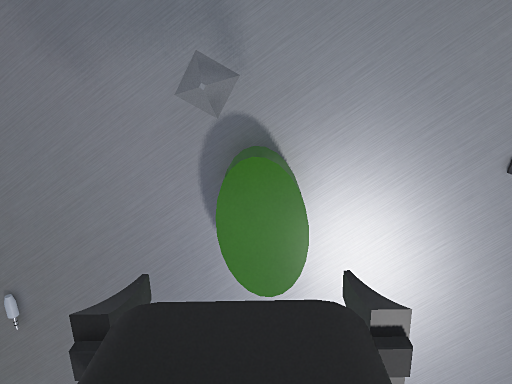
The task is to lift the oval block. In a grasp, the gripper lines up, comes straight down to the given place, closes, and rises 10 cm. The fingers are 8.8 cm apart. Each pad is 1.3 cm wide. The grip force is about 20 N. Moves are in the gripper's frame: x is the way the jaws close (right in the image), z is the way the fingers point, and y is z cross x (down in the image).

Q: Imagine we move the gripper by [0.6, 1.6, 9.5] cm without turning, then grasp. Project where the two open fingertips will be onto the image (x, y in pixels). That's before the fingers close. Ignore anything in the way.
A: [199, 234] and [324, 231]

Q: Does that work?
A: No

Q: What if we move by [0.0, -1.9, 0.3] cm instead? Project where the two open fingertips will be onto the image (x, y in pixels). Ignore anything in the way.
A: [148, 245] and [343, 241]

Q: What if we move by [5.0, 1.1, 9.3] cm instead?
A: [260, 227] and [388, 225]

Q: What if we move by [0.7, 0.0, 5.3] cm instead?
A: [186, 238] and [336, 234]

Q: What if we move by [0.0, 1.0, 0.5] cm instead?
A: [155, 299] and [339, 296]

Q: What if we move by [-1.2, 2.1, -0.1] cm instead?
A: [130, 326] and [317, 324]

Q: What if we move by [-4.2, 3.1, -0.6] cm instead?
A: [66, 353] and [252, 351]

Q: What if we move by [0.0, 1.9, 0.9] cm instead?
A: [159, 310] and [337, 307]

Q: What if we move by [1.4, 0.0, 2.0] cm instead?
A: [189, 265] and [363, 261]
